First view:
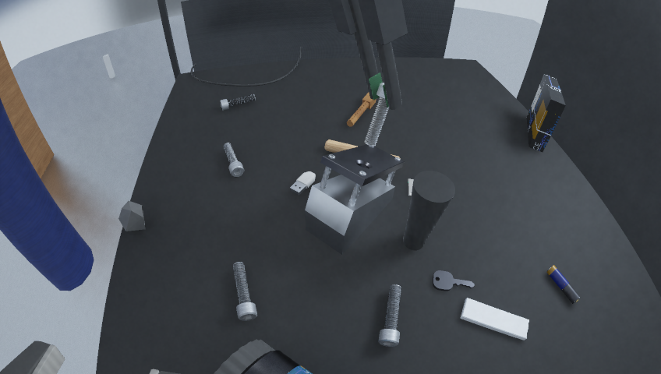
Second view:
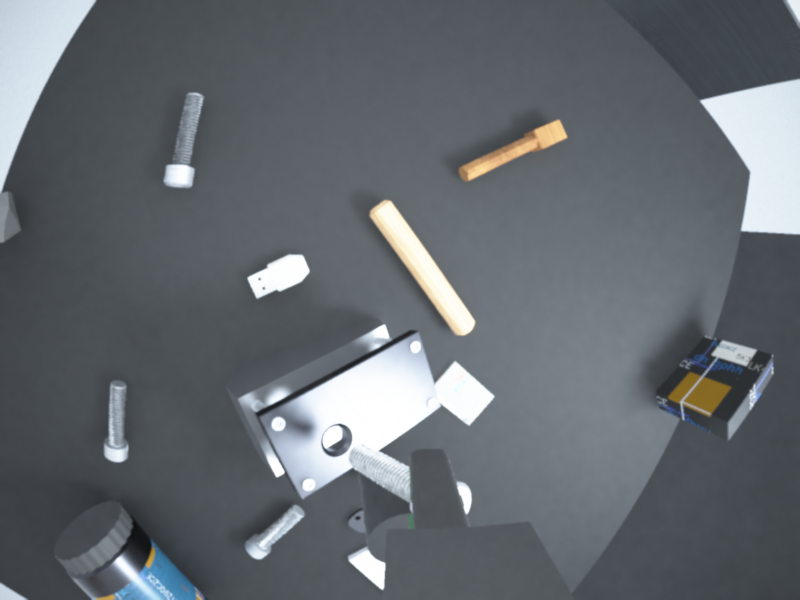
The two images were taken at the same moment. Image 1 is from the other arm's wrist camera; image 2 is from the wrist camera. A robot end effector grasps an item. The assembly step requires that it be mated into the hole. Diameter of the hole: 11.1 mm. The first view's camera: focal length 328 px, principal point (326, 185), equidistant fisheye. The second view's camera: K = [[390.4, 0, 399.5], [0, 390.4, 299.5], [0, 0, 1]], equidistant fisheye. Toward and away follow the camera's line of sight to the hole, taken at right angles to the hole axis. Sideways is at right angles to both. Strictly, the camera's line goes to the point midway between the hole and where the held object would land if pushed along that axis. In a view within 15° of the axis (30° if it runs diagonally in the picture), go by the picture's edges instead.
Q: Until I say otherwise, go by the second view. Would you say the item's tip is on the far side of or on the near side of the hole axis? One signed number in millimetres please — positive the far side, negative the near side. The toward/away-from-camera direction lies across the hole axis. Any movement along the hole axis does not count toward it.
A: -1
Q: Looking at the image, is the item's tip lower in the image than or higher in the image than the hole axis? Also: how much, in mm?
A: lower, 1 mm
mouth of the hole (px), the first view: (363, 164)
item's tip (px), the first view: (369, 143)
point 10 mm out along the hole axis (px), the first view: (367, 153)
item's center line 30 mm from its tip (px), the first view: (381, 109)
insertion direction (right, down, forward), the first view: [-0.27, 0.86, 0.44]
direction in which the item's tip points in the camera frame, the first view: [-0.27, 0.86, 0.44]
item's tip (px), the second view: (358, 455)
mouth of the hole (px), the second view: (337, 440)
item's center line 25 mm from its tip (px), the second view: (399, 479)
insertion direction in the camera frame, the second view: [-0.61, 0.00, 0.80]
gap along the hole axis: 19 mm
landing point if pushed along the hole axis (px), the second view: (335, 440)
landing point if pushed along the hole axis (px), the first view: (362, 164)
